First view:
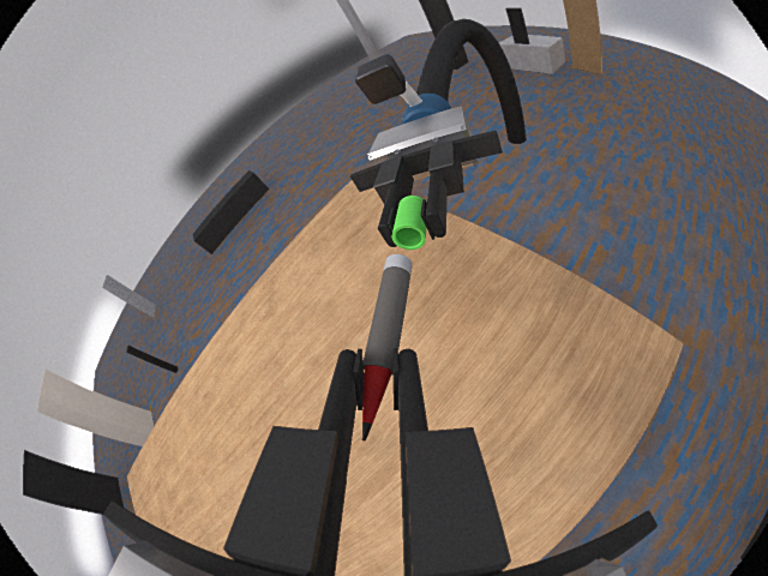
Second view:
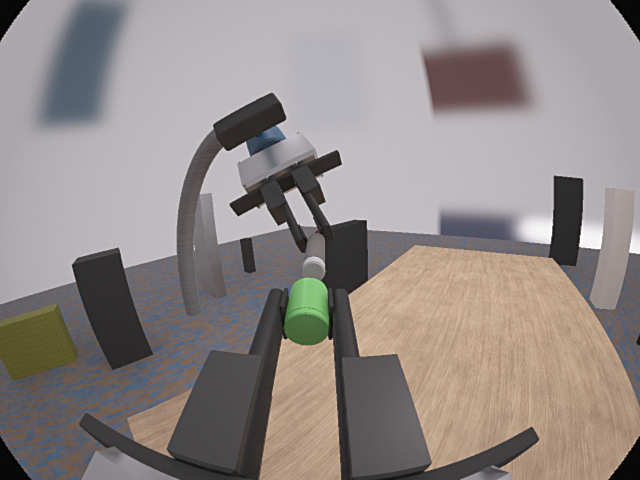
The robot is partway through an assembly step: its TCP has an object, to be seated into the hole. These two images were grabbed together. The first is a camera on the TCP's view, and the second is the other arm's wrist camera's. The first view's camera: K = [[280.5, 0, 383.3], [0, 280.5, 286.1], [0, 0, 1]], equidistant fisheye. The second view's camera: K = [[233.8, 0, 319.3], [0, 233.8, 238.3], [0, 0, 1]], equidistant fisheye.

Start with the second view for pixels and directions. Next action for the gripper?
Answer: Move the object 1.7 mm to the left and 2.5 mm away from the viewer. Then guide it straight in.
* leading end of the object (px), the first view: [399, 261]
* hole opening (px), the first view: [408, 238]
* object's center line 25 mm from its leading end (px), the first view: [391, 301]
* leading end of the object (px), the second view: [313, 272]
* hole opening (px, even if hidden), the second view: [309, 293]
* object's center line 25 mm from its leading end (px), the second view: [314, 256]
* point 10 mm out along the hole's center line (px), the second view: [309, 284]
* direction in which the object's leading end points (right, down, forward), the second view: [-0.02, 0.31, -0.95]
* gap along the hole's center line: 19.8 mm
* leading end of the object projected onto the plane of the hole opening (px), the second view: [312, 289]
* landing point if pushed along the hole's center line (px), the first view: [404, 236]
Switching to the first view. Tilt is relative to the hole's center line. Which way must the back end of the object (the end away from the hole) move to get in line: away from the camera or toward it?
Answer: Toward it
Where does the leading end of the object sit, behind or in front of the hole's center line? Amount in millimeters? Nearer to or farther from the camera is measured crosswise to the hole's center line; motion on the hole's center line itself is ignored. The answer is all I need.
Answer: in front, 1.1 mm
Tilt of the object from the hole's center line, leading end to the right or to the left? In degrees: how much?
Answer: 0°
